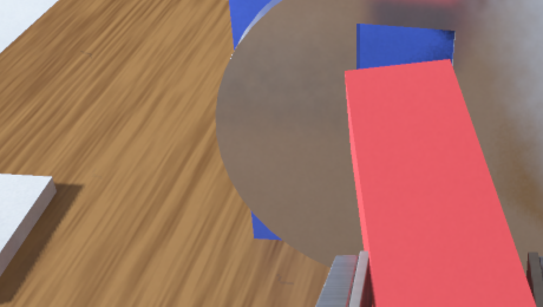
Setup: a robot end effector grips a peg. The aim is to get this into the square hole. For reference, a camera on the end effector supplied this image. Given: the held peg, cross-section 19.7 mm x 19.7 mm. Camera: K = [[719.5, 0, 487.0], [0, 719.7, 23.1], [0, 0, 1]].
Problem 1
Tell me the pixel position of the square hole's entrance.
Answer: (404, 67)
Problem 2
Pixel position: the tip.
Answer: (399, 104)
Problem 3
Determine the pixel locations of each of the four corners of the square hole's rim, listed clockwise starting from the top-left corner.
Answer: (356, 23), (455, 30), (448, 107), (356, 101)
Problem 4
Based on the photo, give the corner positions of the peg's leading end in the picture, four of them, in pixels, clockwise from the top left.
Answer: (344, 69), (449, 58), (448, 136), (350, 149)
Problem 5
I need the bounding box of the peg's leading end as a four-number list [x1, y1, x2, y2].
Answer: [344, 58, 449, 149]
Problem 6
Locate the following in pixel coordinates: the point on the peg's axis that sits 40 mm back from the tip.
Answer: (437, 272)
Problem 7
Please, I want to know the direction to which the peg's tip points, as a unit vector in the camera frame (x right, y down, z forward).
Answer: [-0.24, -0.54, 0.81]
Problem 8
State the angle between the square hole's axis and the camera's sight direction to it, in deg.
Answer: 36°
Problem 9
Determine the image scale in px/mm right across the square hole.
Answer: 4.8
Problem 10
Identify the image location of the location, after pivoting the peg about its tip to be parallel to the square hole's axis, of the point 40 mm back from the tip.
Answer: (374, 274)
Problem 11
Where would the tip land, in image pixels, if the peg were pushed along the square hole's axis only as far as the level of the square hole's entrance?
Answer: (404, 67)
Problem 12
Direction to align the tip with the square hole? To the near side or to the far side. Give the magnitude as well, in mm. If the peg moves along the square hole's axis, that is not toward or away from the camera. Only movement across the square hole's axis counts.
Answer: 0.0 mm
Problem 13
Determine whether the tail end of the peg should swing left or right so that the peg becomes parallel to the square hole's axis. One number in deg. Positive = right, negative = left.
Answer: -13
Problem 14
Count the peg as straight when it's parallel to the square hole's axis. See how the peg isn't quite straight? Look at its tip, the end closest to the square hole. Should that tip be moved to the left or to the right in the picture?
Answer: Right
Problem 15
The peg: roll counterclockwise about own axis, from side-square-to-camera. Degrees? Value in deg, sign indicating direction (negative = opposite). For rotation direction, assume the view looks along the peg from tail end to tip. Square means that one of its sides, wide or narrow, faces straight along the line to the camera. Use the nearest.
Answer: -9
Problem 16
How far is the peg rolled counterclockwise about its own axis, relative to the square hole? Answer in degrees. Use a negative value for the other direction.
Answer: 3
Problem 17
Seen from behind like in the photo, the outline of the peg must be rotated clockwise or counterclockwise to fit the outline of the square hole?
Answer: clockwise
